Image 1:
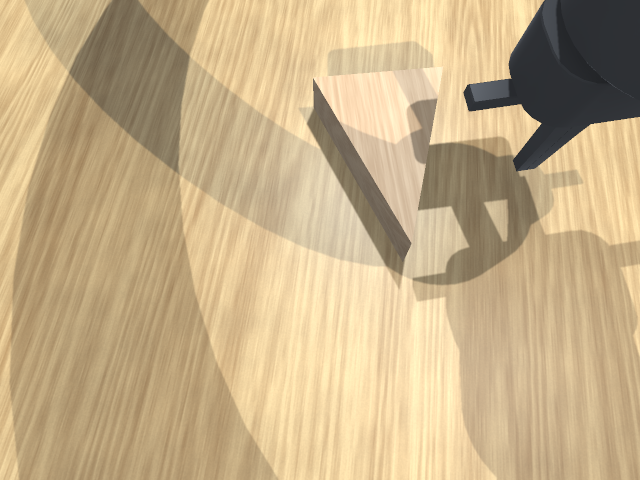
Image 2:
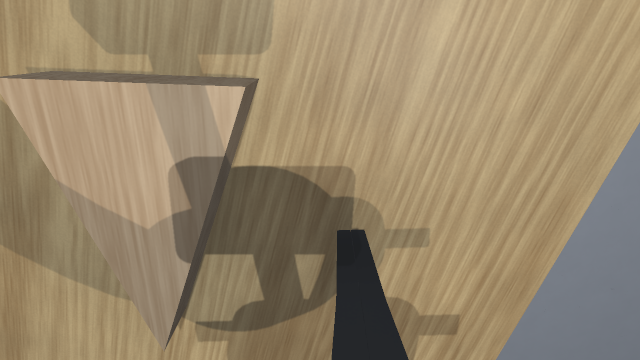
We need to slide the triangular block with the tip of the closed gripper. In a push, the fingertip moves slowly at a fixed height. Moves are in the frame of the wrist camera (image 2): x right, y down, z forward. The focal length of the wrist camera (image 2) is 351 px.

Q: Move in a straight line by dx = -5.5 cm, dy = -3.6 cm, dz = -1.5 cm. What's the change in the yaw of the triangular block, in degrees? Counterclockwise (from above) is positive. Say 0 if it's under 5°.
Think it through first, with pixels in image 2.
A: The push goes from [350, 235] to [194, 135].
In image 2, it goes mostly left.
The center of mass is at [154, 177]. Projected to the push's height, it's at [158, 174].
The push's line passes above the center of mass.
Pushing left, above the center of mass, turns it counterclockwise.
Answer: 22
